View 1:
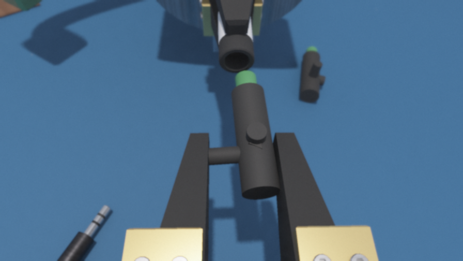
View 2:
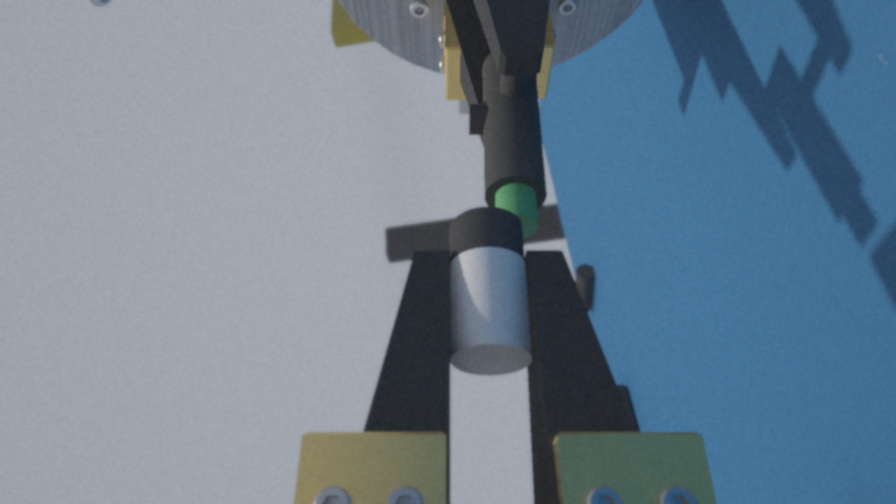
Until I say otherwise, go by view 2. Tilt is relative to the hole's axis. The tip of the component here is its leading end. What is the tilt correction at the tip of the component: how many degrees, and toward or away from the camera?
3° away from the camera

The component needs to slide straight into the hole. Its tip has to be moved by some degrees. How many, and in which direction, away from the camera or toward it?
3 degrees, away from the camera.

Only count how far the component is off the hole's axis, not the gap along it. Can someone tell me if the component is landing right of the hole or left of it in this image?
It's landing right of it.

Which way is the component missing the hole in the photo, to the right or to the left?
It's missing it to the right.

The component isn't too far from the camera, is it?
Yes, it is.

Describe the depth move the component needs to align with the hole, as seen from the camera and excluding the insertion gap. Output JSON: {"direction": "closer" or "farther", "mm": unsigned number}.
{"direction": "closer", "mm": 3.7}
